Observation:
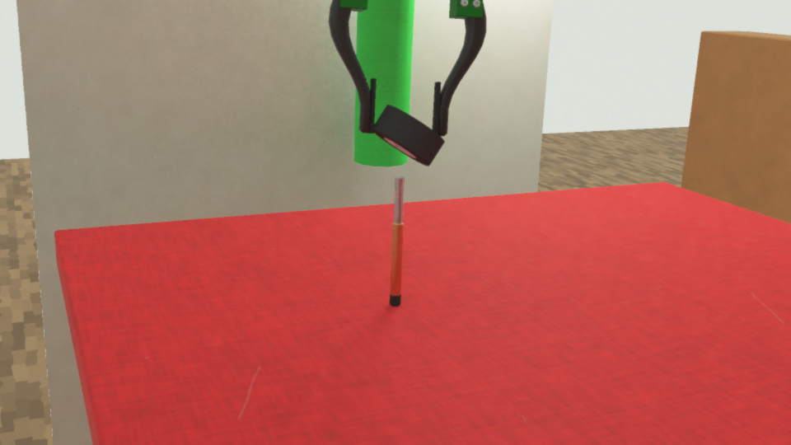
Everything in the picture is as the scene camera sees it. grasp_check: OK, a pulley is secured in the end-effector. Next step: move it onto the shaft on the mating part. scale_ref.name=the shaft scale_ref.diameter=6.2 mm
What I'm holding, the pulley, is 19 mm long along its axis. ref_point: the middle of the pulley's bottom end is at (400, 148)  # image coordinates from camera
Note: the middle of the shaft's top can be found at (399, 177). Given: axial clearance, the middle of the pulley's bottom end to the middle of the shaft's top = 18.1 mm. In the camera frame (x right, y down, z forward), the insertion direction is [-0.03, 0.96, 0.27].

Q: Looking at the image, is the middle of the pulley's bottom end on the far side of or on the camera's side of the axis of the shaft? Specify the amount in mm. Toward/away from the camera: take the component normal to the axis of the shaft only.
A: Unclear from this view: probably between 2.0 mm to the camera's side and 11.0 mm to the far side. I'd look again from closer, or from another side.
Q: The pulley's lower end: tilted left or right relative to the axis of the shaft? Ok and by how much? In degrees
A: Left, 30°
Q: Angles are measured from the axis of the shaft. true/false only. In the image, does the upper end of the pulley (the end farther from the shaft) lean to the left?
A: false
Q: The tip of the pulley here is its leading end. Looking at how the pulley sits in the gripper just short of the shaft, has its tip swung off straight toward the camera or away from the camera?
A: Its tip has swung 17° toward the camera.
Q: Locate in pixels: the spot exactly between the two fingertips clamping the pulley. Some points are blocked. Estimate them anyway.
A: (403, 134)
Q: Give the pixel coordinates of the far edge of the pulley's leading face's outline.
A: (395, 148)
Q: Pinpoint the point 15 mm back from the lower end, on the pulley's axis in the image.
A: (412, 128)
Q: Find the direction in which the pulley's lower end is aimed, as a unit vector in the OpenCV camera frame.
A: [-0.54, 0.84, -0.01]
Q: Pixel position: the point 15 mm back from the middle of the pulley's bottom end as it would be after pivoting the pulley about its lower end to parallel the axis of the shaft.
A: (401, 125)
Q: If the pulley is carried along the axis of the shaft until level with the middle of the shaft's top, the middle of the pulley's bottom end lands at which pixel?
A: (399, 175)
